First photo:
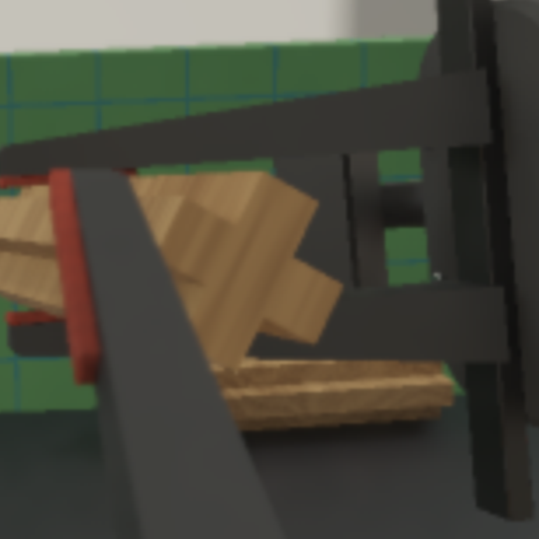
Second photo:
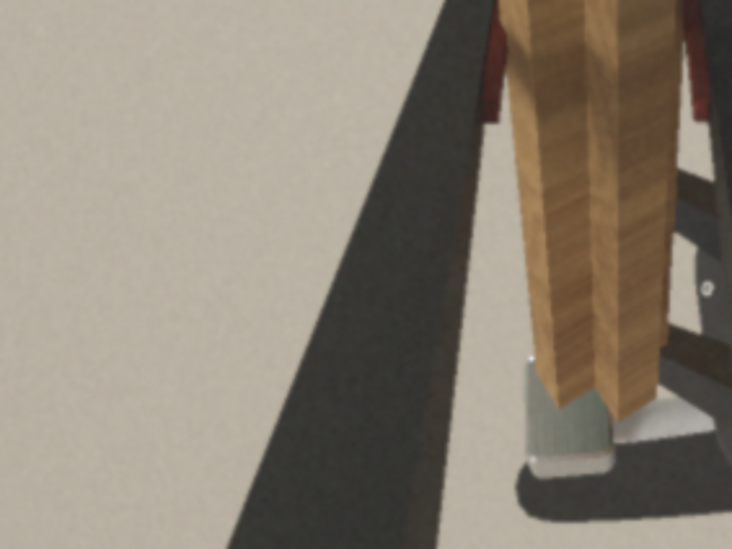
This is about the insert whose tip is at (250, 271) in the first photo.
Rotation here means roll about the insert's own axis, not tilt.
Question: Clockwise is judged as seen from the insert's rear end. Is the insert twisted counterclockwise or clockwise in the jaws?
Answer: Counterclockwise
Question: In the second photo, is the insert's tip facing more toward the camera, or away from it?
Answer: Away
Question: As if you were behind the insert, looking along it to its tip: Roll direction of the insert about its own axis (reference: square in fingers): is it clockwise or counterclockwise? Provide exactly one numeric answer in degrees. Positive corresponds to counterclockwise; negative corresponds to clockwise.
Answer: +32
